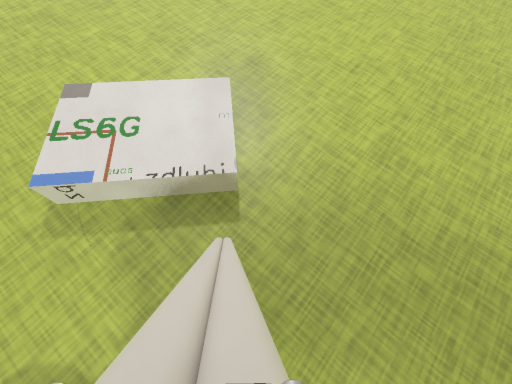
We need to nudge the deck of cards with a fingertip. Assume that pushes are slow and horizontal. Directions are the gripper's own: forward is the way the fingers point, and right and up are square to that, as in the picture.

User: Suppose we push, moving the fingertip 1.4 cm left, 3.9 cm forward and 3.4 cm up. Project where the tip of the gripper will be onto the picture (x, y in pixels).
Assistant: (202, 151)

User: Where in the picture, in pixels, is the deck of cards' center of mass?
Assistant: (149, 135)

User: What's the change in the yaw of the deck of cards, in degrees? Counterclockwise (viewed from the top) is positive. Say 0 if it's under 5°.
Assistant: 18
